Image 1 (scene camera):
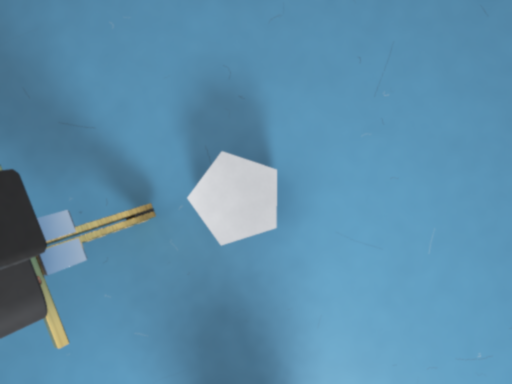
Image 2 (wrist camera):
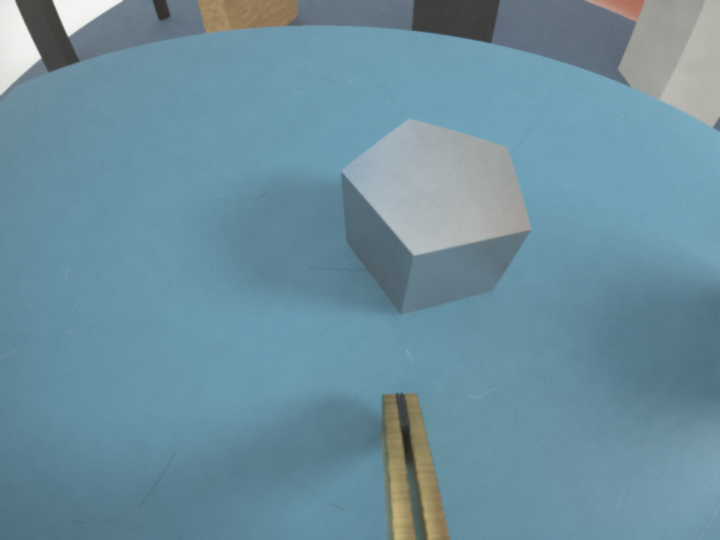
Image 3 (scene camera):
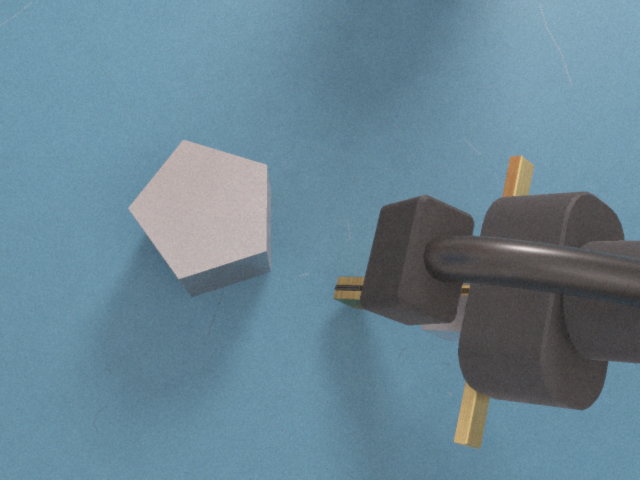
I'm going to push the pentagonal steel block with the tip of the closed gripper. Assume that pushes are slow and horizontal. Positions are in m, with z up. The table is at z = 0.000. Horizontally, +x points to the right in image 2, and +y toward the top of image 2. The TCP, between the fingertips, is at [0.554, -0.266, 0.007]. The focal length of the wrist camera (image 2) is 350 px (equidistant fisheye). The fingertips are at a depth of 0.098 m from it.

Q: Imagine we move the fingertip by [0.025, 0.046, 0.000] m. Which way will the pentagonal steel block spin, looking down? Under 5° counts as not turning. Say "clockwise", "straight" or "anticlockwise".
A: anticlockwise

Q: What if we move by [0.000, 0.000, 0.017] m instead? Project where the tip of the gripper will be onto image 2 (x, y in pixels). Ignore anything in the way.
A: [404, 405]

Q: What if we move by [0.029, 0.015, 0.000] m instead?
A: [484, 362]

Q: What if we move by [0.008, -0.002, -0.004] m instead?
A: [422, 421]
